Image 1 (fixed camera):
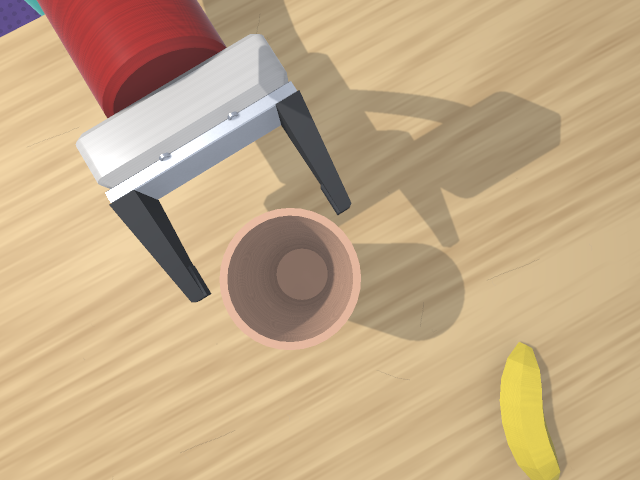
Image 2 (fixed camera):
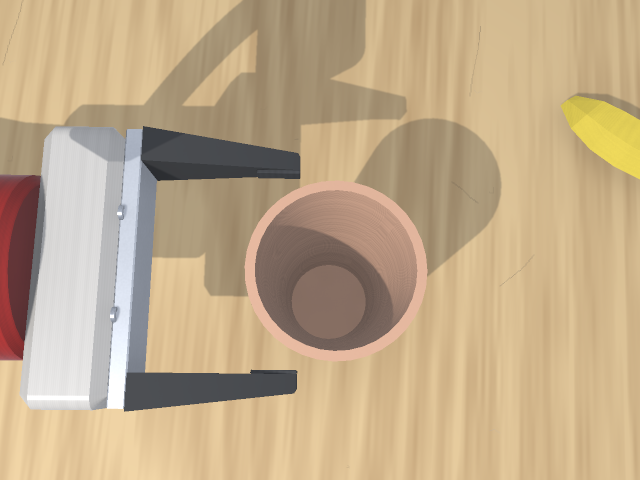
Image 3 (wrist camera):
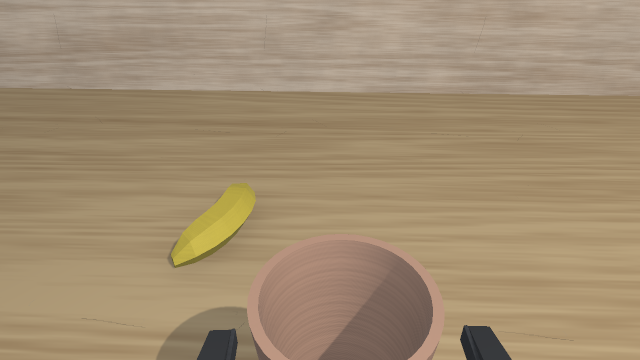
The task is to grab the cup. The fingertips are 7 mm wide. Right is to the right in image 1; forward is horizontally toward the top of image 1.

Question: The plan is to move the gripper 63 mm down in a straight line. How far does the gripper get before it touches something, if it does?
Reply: All the way
